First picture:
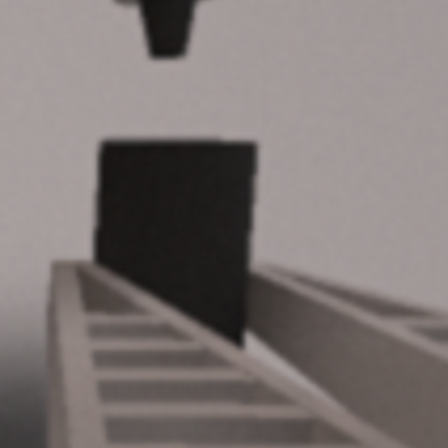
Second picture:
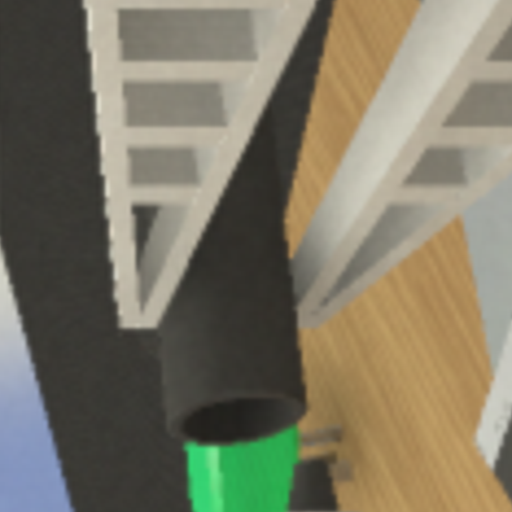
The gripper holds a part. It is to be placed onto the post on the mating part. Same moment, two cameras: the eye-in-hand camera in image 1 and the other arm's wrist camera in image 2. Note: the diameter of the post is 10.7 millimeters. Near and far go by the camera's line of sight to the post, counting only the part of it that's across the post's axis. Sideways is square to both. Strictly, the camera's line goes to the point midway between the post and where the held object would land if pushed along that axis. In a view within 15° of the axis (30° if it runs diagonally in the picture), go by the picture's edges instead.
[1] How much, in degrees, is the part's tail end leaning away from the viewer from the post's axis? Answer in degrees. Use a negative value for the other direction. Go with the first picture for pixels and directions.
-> 10

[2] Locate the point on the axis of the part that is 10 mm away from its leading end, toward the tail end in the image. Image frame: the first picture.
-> (170, 241)

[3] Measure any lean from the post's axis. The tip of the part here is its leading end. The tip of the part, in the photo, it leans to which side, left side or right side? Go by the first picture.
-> right

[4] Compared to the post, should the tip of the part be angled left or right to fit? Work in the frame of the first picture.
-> Left.

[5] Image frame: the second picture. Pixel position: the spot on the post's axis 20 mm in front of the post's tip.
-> (305, 273)

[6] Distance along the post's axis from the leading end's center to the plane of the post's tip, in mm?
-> 6.5 mm

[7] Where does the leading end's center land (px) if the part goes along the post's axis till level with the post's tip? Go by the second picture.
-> (238, 479)

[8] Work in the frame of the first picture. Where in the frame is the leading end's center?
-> (177, 140)

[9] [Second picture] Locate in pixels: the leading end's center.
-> (236, 420)

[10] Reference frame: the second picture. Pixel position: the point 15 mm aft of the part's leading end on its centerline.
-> (223, 297)

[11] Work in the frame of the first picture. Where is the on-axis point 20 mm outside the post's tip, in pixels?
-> (170, 272)

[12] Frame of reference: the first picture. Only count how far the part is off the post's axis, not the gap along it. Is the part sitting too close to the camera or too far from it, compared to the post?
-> Too far

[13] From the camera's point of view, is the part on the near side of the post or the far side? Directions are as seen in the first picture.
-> The far side.

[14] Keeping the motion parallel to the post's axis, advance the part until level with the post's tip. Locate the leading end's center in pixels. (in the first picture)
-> (176, 75)

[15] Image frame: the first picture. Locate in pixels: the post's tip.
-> (167, 56)

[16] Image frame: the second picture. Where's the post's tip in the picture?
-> (311, 463)

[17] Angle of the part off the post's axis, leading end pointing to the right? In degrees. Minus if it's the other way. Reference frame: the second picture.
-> 4

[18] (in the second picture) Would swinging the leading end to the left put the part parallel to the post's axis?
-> Yes
